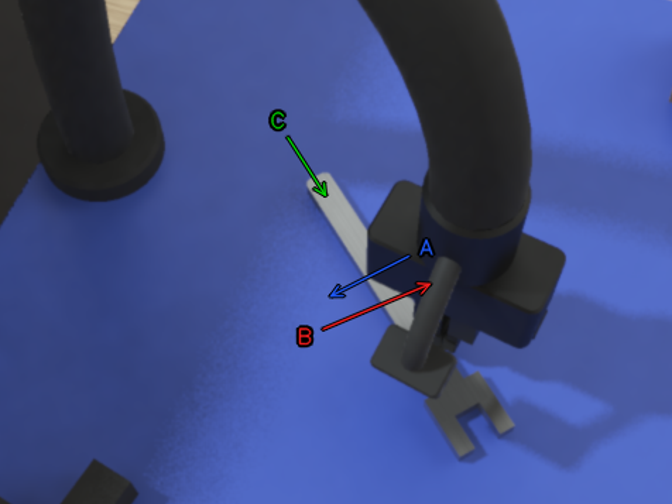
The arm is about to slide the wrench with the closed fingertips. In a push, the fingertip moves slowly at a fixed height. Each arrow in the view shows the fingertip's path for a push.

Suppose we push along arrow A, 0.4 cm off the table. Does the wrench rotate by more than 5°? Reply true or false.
true
